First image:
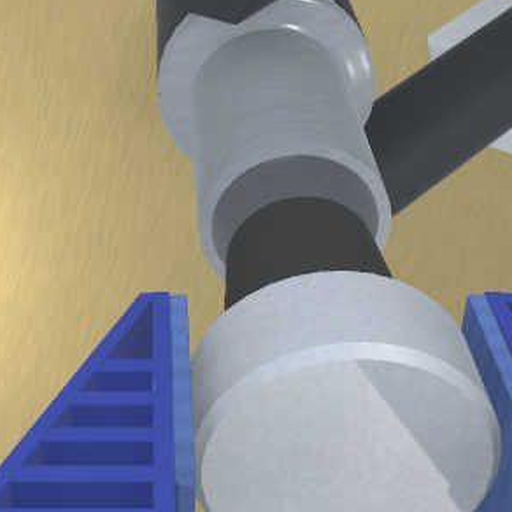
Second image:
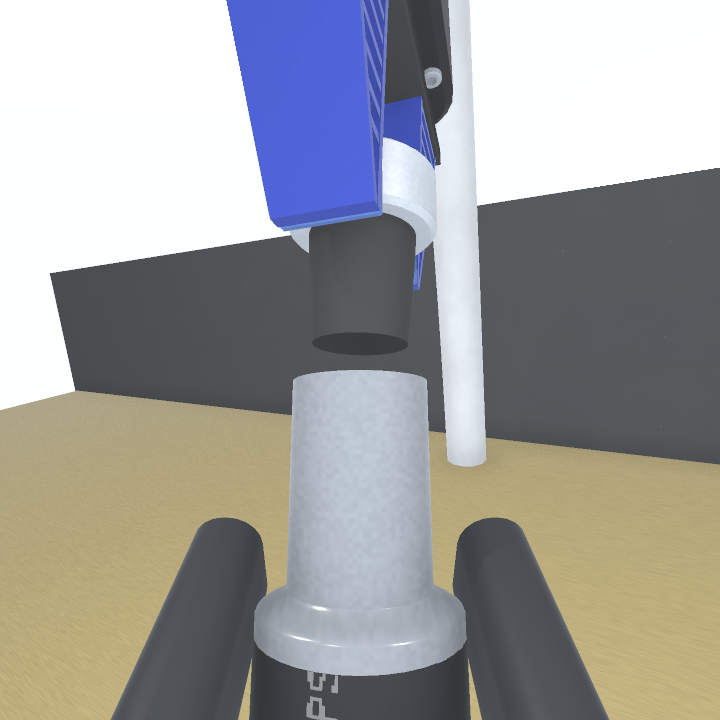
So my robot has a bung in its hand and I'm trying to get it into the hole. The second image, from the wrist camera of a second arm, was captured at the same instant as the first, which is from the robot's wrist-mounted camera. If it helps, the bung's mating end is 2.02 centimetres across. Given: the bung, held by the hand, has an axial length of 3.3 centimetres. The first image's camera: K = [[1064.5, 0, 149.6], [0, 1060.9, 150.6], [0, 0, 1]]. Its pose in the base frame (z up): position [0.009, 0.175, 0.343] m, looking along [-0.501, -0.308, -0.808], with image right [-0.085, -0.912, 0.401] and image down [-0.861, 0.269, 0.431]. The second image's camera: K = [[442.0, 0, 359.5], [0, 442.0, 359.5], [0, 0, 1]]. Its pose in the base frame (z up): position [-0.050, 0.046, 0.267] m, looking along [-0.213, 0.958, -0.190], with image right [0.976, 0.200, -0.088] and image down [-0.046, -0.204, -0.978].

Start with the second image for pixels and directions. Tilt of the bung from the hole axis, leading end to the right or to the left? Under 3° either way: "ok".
ok
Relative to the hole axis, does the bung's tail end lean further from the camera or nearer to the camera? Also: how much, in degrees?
nearer, 0.4°
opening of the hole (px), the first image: (294, 226)
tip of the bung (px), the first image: (300, 259)
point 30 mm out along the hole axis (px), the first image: (330, 397)
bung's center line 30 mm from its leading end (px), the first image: (340, 444)
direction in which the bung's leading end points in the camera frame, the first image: [0.00, -0.48, 0.88]
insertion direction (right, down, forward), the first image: [0.00, -0.50, 0.86]
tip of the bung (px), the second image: (360, 345)
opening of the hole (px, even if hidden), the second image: (360, 382)
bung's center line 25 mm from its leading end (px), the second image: (362, 220)
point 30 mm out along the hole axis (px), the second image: (360, 229)
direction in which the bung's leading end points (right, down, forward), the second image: [-0.02, 0.98, -0.20]
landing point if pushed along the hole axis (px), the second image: (360, 382)
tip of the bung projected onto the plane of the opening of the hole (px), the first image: (293, 226)
